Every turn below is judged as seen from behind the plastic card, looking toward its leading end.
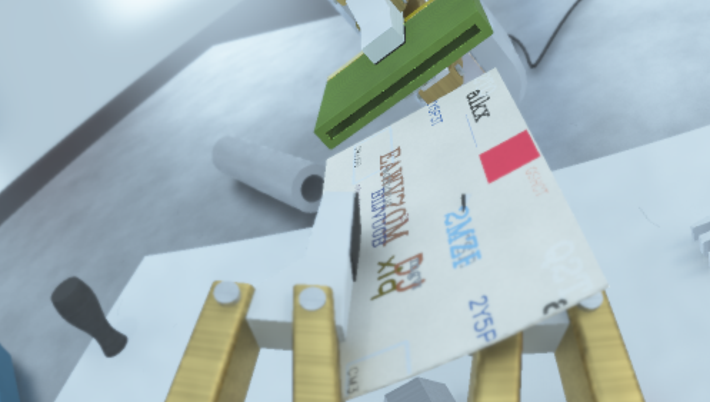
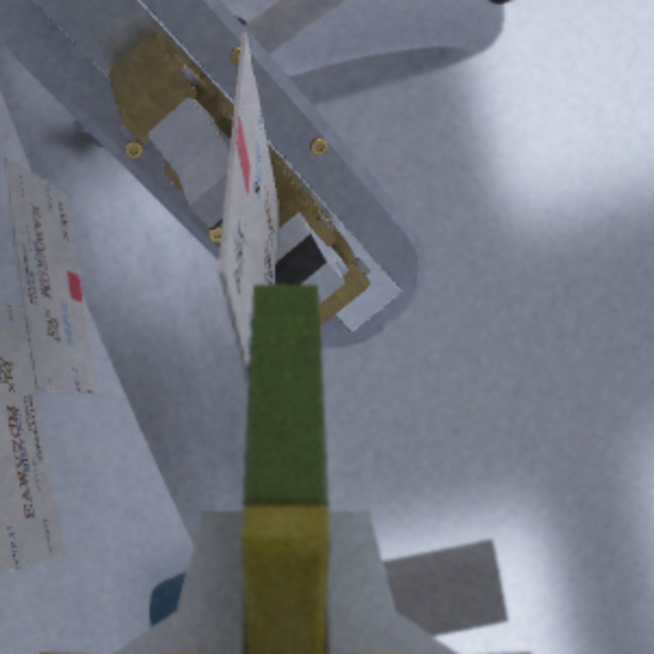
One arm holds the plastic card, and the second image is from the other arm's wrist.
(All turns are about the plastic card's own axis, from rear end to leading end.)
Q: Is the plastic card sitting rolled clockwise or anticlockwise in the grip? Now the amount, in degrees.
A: 30.4 degrees anticlockwise
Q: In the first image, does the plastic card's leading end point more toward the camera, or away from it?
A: Away
